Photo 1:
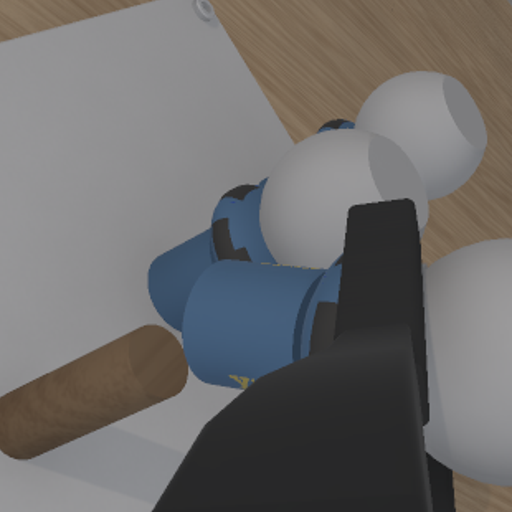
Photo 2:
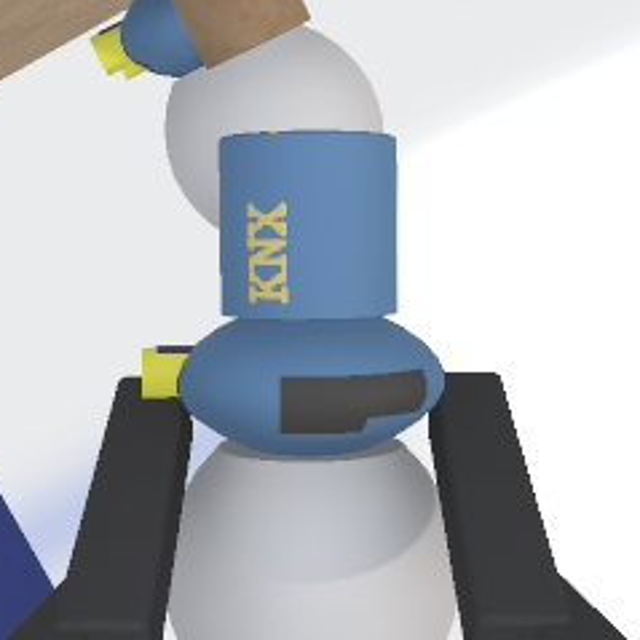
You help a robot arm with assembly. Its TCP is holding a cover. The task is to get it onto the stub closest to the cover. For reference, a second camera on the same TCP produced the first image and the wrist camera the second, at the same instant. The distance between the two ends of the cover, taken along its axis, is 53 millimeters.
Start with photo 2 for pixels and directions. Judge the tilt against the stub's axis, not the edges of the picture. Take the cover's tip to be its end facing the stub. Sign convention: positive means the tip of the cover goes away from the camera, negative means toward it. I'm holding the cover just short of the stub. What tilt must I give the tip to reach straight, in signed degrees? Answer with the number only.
-10
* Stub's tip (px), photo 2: x=259, y=44
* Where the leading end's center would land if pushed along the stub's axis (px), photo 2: x=262, y=43
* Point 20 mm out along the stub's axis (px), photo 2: x=354, y=241
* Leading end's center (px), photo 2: x=307, y=137
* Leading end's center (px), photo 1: x=220, y=321
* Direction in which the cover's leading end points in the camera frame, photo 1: [-0.91, -0.07, 0.41]
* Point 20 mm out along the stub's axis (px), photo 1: x=269, y=309
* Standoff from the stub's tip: 9.7 mm

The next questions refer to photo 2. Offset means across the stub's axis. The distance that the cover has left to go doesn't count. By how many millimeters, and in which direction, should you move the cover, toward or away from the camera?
3.4 mm toward the camera
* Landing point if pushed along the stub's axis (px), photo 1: x=170, y=345
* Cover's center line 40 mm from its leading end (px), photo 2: x=312, y=558
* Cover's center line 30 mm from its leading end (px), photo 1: x=425, y=348
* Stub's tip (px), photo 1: x=159, y=360
